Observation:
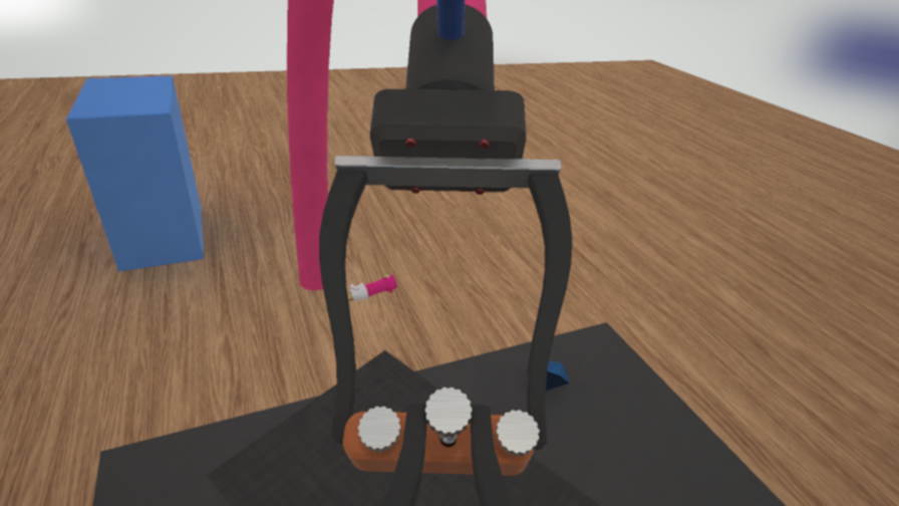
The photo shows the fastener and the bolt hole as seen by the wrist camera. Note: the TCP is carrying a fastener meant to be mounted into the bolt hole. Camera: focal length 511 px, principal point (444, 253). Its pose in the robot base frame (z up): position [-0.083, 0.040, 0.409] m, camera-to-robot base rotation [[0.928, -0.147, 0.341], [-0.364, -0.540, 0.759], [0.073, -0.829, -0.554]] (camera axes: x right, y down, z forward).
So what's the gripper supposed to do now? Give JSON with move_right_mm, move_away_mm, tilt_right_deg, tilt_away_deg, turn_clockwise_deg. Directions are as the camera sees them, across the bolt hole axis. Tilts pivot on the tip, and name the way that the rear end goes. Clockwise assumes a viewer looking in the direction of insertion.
{"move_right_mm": 0.0, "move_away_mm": 0.0, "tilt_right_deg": 0, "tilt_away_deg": 0, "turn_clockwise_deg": 0}

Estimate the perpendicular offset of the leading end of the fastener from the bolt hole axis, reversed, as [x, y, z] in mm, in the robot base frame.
[0.0, 0.0, 0.0]

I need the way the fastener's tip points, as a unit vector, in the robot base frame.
[0.19, 0.30, -0.93]

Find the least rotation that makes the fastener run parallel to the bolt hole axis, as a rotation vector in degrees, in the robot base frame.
[0, 0, 0]

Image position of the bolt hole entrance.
(448, 438)

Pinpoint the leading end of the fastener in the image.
(448, 434)

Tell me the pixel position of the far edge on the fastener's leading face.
(448, 426)

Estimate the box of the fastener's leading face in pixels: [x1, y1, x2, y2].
[440, 426, 456, 443]

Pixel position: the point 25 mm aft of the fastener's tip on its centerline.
(448, 410)

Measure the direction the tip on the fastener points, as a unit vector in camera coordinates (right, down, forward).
[0.00, 0.59, 0.81]

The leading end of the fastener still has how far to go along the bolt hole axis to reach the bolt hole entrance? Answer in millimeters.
4.4 mm

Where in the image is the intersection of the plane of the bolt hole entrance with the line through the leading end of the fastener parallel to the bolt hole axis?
(448, 438)

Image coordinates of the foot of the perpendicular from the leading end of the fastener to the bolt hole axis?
(448, 434)
